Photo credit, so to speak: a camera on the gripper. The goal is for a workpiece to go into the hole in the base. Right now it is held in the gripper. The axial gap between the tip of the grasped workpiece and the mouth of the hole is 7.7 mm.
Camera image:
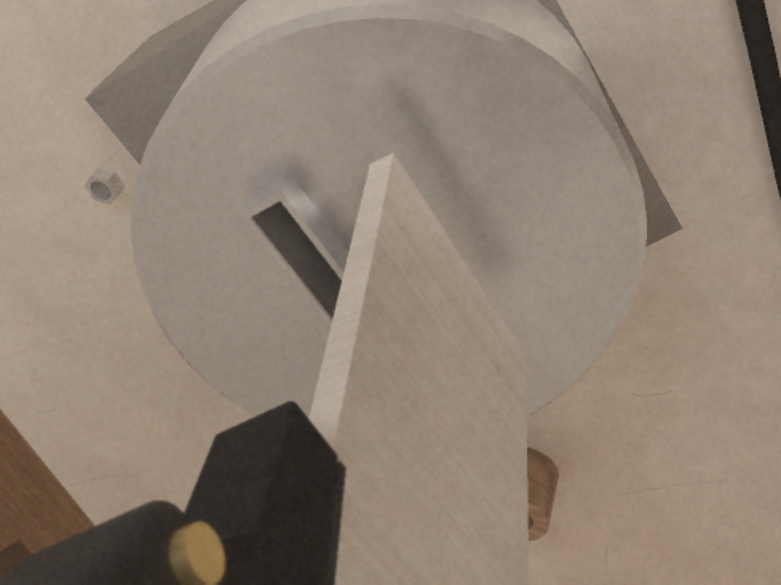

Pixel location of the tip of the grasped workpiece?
(452, 263)

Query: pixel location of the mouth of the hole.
(343, 309)

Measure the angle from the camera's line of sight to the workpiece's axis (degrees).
37.7 degrees

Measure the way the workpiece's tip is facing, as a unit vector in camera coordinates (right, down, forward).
[0.08, -0.56, 0.83]

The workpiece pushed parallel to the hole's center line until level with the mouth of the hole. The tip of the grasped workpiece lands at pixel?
(451, 242)

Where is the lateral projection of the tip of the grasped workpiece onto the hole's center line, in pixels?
(340, 332)

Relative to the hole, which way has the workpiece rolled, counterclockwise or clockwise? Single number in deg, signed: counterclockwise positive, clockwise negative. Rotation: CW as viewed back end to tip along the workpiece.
-2.1

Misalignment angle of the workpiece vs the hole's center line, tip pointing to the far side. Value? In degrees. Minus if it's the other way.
-6.2

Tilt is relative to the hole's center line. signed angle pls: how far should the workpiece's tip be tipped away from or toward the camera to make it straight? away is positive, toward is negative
+6.2°

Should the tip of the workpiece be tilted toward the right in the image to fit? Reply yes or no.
no

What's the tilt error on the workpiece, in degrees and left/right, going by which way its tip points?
4.3° right

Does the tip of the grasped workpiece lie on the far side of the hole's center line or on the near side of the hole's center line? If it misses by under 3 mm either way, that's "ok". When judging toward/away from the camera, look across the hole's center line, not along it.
near side
